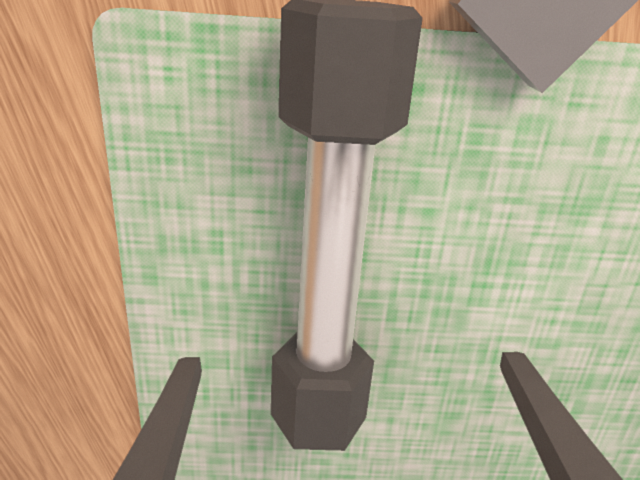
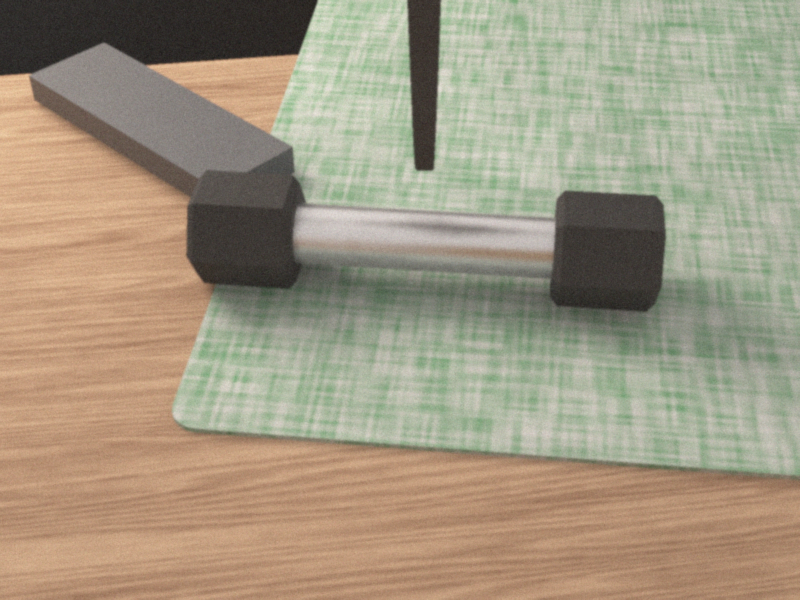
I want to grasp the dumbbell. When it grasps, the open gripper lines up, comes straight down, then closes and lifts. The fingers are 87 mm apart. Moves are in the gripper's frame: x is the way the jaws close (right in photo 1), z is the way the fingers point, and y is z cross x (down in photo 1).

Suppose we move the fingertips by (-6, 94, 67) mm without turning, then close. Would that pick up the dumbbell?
No.
